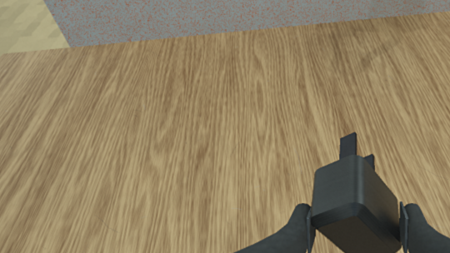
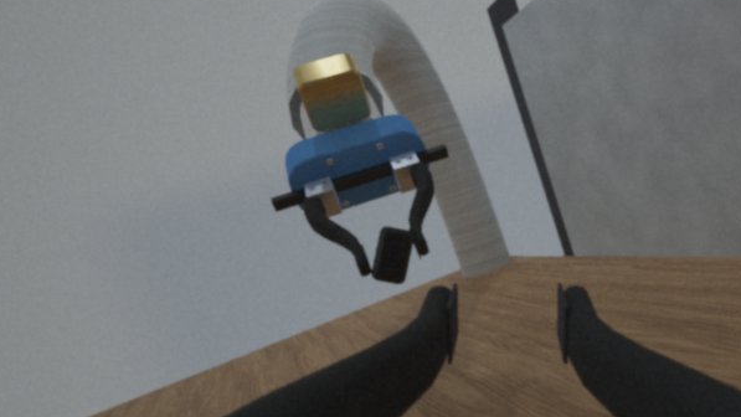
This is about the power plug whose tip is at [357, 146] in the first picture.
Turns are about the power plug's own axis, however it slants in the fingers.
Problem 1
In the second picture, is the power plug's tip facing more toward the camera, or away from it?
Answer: Toward

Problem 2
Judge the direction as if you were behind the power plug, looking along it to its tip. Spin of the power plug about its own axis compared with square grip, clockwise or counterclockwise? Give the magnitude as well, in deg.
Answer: 30.6° counterclockwise
